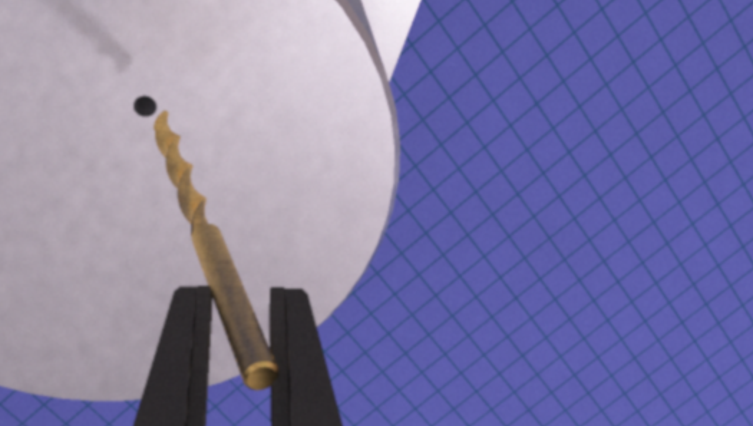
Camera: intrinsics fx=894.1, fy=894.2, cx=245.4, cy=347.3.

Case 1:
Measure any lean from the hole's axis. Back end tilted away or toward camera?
toward
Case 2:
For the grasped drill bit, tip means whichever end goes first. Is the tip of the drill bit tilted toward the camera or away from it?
away
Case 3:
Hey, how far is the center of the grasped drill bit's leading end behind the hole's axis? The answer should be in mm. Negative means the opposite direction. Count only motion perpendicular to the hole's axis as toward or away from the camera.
-5
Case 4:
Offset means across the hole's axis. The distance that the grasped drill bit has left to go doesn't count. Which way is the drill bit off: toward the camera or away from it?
Toward the camera, 5 mm.
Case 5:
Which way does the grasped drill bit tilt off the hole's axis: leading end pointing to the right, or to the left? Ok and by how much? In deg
10 degrees left
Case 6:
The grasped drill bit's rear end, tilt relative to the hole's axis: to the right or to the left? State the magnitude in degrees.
10 degrees right
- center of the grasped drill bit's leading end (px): (161, 120)
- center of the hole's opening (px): (145, 106)
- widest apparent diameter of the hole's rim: 24 px
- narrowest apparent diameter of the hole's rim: 21 px
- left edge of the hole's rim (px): (133, 105)
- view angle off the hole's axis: 30 degrees
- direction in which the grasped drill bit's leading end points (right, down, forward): [-0.23, -0.61, 0.76]
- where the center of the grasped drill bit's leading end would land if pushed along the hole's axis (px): (161, 80)
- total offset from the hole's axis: 6 mm
